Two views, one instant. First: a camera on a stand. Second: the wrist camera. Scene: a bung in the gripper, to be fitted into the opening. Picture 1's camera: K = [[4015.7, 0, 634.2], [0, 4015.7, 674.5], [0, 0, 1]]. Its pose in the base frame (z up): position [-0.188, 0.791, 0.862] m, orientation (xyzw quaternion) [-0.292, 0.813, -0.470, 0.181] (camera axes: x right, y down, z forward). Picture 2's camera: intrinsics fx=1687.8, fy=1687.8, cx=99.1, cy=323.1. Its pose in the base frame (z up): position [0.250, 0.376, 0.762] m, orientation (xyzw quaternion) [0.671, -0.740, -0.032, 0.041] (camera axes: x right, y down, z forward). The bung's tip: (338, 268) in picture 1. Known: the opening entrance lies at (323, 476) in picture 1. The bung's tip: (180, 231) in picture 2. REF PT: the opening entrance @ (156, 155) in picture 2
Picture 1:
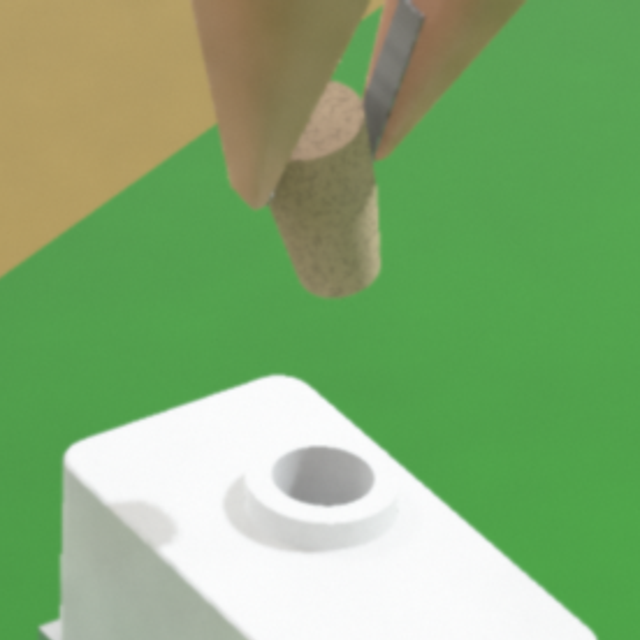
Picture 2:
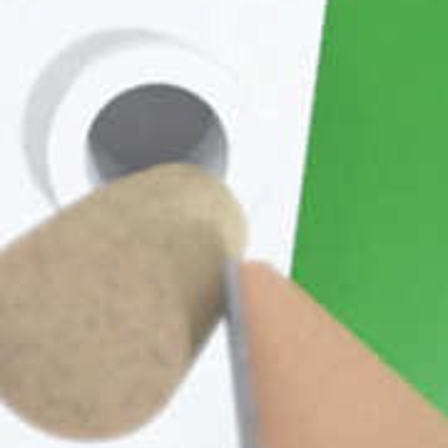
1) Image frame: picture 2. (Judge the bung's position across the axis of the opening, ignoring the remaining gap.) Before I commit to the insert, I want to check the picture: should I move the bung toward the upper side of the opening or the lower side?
Move it toward the lower side in the picture.

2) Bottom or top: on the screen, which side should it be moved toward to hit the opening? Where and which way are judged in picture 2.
bottom

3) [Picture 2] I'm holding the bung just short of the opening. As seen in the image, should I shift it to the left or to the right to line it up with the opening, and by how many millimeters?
To the left, 1 mm

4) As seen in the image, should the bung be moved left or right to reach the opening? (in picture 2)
Left

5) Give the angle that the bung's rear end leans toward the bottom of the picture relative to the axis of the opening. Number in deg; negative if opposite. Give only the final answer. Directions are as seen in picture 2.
1

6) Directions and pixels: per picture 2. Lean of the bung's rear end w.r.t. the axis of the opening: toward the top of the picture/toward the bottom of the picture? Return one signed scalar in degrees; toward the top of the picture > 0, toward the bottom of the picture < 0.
-1

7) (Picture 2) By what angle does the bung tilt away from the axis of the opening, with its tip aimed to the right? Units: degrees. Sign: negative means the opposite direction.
17

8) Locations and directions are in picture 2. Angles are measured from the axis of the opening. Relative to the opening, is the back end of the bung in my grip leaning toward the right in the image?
No
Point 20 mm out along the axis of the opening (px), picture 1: (330, 378)
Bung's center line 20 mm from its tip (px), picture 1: (319, 179)
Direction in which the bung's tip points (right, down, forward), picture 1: [0.10, 0.63, 0.77]
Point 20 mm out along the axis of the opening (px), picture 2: (162, 192)
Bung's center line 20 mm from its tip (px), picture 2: (122, 289)
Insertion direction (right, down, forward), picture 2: [0.00, -0.30, 0.95]
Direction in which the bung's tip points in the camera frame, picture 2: [0.29, -0.30, 0.91]
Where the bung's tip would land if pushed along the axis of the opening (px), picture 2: (165, 147)
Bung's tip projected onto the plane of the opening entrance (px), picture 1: (324, 471)
